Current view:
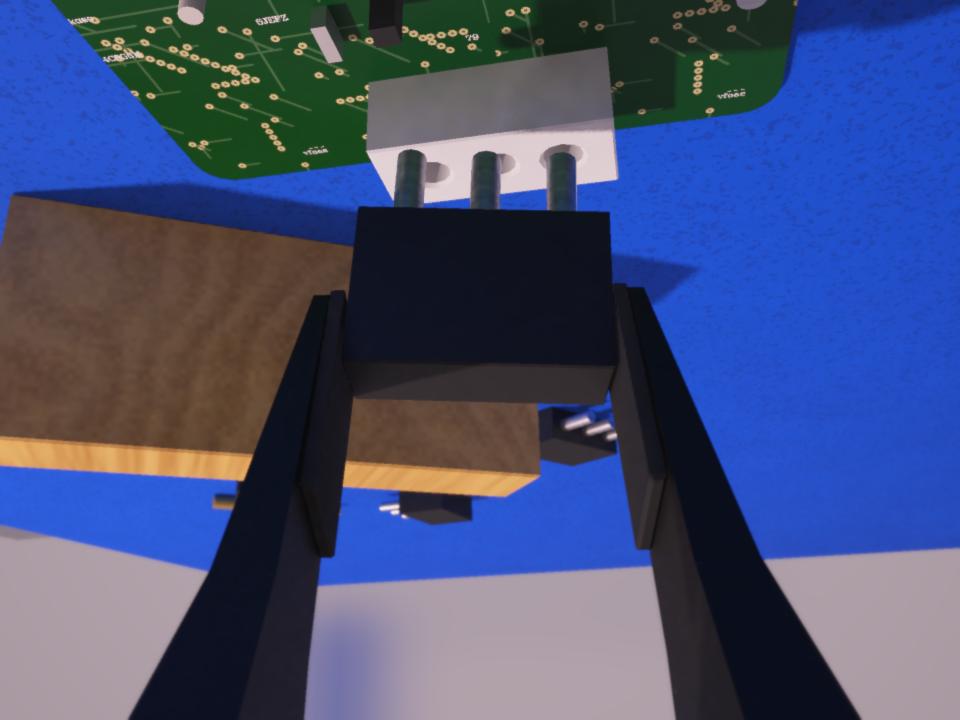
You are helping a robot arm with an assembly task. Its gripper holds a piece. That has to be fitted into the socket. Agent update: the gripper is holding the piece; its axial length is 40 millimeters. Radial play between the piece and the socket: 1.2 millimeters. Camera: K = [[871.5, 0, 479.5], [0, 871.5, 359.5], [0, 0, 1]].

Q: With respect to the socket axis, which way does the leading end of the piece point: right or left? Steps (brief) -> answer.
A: Leading end at (486, 160)
30 mm back along its center line: (480, 324)
If it were straight, that would be at (490, 331)
The difference has a component of 9.9 px left
At about 6.8 px/mm, that's 9.9 / 6.8 = 1.5 mm
Its tail end leans asin(1.5 / 30) = 3° that way, so its leading end points right
=> Right
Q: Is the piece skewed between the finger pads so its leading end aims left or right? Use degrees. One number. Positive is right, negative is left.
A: +3
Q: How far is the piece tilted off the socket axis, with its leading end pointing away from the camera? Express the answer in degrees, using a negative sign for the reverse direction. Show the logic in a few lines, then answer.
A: If it were straight, the piece would be seen about 56° from end-on
It's seen about 51° from end-on
Its tail end leans 56 - 51 = 5° closer to the camera, so its leading end points farther from the camera
=> +5
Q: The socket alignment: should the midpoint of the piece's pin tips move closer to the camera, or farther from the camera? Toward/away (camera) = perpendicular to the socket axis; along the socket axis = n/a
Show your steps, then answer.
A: Leading end at (486, 160), socket at (496, 167)
Gap along the axis ≈ 7.6 mm
Pushed straight in, it lands at (485, 121)
Its miss has a component of 46.3 px closer to the camera
Scale that way ≈ 3.47 px/mm
Offset = 46.3 / 3.47 = 13.3 mm
=> Farther
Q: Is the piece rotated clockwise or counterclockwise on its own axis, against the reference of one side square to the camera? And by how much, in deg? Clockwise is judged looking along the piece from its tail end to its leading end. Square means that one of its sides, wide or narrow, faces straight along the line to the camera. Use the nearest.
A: Counterclockwise, 1 deg
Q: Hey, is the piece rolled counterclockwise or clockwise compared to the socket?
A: Clockwise
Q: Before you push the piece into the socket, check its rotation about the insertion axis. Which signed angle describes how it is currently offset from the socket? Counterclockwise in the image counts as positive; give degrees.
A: -11°
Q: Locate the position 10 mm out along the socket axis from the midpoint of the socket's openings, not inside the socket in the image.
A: (497, 215)
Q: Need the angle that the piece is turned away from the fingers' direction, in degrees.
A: 20 deg
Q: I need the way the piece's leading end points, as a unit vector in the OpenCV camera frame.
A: [0.03, -0.90, 0.44]
